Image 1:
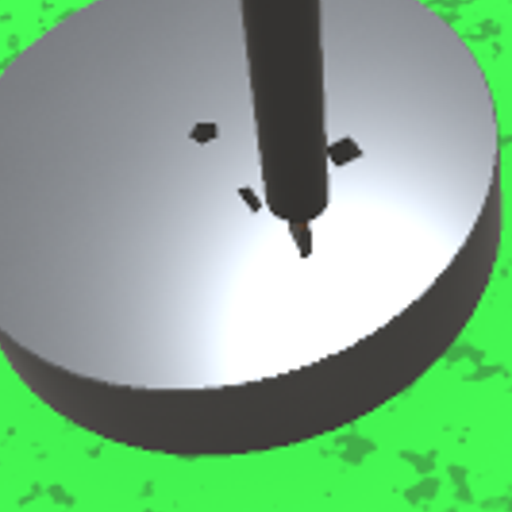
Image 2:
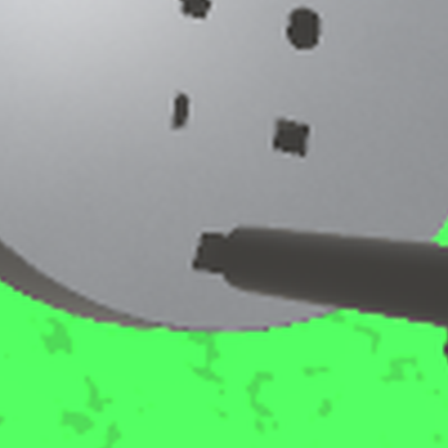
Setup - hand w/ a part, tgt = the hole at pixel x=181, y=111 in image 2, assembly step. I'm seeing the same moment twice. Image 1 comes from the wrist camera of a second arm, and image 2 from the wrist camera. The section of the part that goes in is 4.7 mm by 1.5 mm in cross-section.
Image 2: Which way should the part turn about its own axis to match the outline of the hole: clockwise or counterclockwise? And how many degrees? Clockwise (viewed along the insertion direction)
Unclear from this view: somewhere between 3 degrees counterclockwise and 31 degrees counterclockwise. I'd look again from closer, or from another side.
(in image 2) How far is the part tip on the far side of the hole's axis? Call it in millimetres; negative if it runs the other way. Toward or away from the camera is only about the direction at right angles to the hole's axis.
-6.7
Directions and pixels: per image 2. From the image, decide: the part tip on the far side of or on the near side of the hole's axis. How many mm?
near side, 6.7 mm
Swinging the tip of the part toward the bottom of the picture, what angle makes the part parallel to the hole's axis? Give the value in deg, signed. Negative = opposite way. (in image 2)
5
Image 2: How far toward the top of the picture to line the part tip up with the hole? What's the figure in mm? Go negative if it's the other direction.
17.0
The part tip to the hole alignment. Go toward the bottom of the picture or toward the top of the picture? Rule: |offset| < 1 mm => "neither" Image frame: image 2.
up
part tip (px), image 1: [301, 244]
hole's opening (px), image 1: [250, 198]
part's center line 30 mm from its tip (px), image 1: [285, 66]
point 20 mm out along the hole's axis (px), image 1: [222, 92]
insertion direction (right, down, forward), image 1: [0.04, 0.61, 0.79]
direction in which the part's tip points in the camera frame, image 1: [-0.05, 0.59, 0.81]
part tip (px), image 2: [202, 252]
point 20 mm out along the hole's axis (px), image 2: [270, 94]
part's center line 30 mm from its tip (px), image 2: [374, 276]
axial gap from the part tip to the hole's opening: 10.7 mm
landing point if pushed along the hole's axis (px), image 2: [157, 253]
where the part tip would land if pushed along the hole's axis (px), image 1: [314, 297]
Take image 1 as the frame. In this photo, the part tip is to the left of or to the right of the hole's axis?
right
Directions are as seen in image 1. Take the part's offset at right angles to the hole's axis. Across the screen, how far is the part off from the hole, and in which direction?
4.6 mm to the right
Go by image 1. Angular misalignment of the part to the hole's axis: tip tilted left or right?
left
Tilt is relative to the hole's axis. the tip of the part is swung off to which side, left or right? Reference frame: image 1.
left
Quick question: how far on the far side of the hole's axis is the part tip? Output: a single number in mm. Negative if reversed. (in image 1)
-17.7
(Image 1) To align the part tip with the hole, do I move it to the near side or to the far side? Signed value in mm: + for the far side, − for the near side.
17.7
